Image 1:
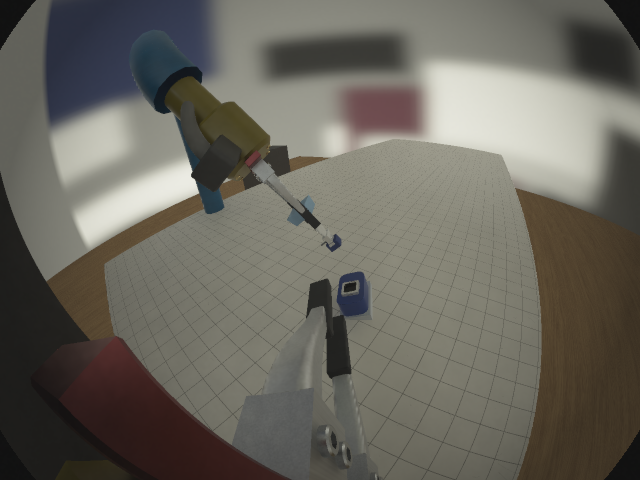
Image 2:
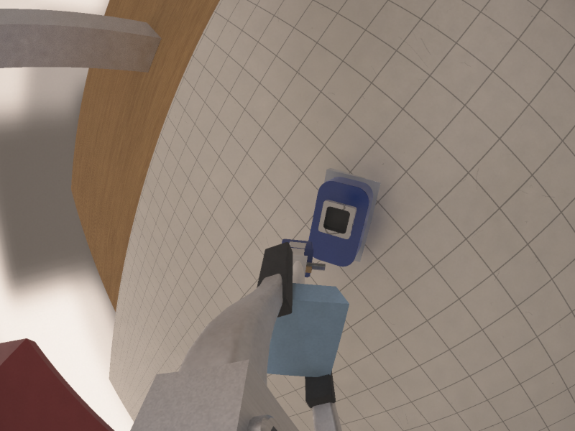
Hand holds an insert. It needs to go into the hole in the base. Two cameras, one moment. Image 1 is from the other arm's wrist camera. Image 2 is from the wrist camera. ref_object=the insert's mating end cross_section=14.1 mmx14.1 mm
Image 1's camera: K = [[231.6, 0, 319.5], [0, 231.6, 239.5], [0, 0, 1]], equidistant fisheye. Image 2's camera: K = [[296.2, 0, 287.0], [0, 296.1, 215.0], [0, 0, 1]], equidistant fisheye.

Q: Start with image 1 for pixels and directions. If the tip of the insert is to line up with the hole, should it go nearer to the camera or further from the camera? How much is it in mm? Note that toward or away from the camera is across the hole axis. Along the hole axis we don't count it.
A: further, 1.0 mm

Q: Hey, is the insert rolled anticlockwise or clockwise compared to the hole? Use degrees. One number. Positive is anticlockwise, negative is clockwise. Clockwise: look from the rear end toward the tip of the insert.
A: 3

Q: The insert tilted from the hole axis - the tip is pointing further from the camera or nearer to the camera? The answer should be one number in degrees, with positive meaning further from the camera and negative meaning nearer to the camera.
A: -6

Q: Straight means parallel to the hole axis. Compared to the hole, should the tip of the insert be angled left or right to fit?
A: Left.

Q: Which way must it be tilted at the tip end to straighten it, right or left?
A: left

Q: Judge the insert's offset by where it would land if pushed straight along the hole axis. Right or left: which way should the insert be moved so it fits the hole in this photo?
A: left

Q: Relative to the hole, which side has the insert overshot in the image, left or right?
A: Right

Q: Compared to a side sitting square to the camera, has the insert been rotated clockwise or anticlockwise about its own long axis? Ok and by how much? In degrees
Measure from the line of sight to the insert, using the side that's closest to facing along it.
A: Can't tell exactly from this view: probably between 37° clockwise and 4° clockwise. A closer look or another angle would help.

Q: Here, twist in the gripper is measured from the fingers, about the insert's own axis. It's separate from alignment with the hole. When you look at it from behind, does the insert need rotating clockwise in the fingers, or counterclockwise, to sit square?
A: counterclockwise

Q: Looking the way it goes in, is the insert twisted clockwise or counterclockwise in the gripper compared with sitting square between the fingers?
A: It's twisted clockwise in the gripper.
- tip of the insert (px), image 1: [336, 245]
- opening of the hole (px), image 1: [350, 287]
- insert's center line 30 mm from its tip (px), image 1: [318, 227]
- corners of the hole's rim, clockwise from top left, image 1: [344, 284], [356, 281], [355, 290], [343, 292]
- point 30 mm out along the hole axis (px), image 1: [342, 269]
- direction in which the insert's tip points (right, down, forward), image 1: [0.68, 0.67, 0.31]
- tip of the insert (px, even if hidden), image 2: [295, 253]
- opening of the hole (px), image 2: [336, 220]
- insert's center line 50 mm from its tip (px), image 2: [296, 318]
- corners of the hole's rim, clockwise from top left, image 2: [327, 205], [350, 211], [345, 234], [322, 228]
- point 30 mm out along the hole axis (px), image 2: [323, 233]
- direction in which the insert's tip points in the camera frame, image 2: [0.02, -0.31, 0.95]
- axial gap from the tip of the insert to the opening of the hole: 63.8 mm
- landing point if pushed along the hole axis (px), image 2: [331, 218]
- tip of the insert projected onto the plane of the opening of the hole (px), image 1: [352, 286]

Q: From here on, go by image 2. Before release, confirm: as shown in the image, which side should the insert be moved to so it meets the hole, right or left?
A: Right
